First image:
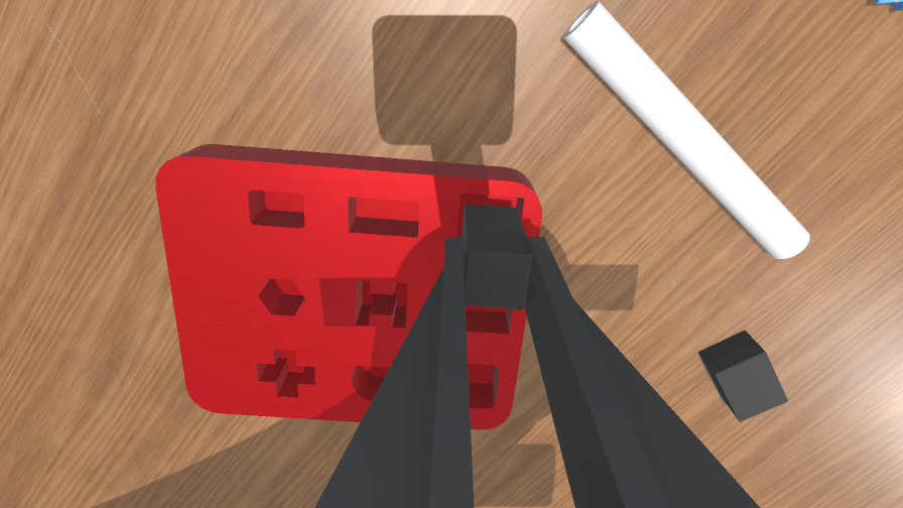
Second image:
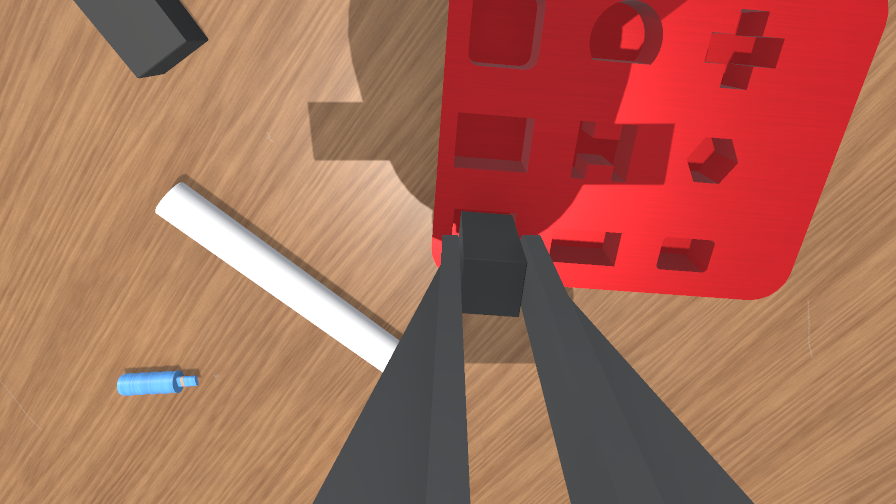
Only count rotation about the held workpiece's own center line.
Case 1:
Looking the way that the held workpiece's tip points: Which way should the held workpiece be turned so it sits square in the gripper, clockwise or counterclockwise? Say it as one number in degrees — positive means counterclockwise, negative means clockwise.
5
